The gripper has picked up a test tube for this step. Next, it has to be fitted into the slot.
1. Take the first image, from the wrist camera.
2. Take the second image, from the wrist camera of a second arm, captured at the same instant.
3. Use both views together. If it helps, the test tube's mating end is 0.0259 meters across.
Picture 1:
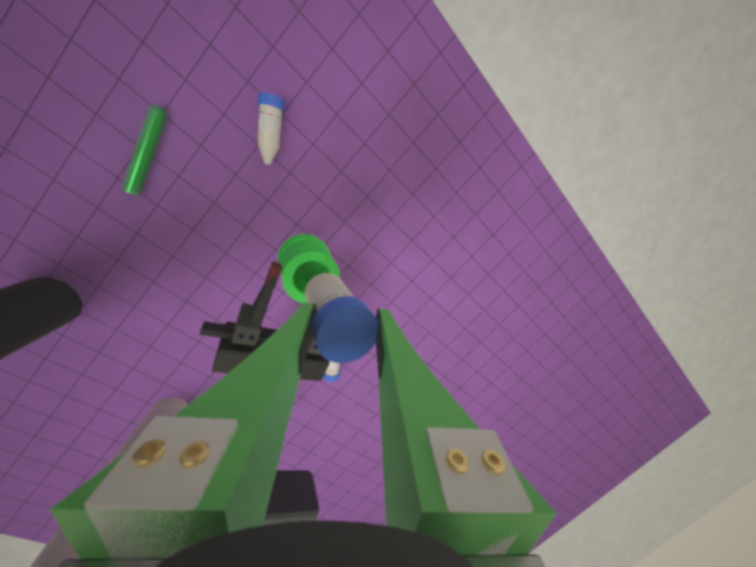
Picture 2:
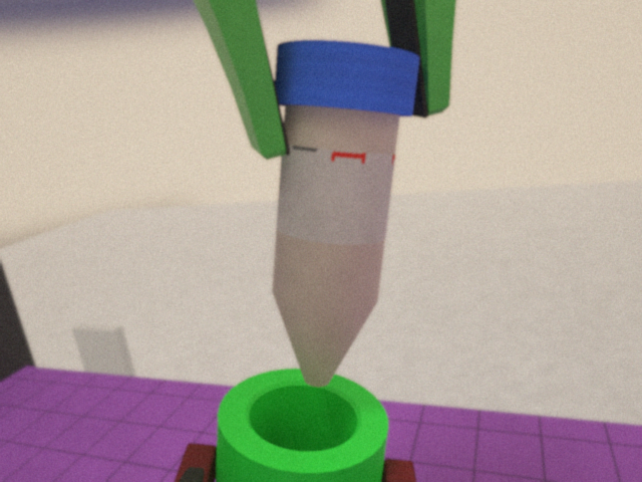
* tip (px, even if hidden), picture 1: x=318, y=279
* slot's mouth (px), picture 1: x=312, y=278
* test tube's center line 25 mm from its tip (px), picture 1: x=325, y=292
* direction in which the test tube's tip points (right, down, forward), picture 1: [-0.38, -0.34, 0.86]
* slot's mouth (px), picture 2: x=303, y=412
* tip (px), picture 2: x=316, y=380
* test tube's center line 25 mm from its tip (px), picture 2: x=325, y=286
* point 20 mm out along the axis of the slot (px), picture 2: x=309, y=340
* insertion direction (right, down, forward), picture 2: [-0.08, 0.96, 0.27]
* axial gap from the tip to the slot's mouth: 7.5 mm
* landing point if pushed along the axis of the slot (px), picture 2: x=314, y=406
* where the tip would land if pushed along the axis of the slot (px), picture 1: x=316, y=276

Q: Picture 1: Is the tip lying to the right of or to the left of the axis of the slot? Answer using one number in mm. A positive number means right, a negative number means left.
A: 3.9

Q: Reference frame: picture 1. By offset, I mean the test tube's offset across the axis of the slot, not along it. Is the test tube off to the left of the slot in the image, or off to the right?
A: It's off to the right.

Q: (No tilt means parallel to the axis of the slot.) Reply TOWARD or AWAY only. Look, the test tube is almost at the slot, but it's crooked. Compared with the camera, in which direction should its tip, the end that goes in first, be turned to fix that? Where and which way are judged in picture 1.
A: TOWARD
